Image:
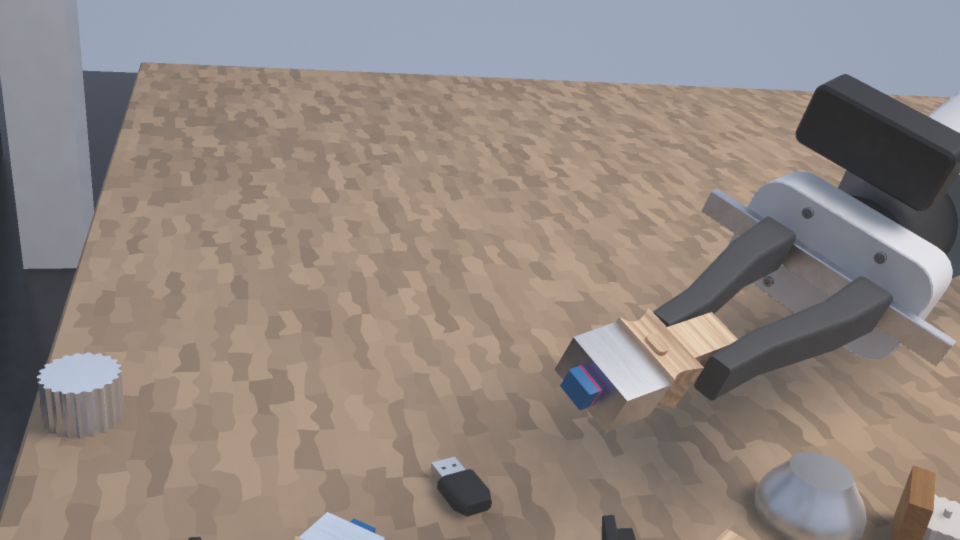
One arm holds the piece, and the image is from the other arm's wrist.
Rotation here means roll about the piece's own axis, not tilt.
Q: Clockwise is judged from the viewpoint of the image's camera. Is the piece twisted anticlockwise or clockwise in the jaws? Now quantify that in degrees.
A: 6° clockwise

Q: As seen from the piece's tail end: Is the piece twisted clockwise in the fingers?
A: No
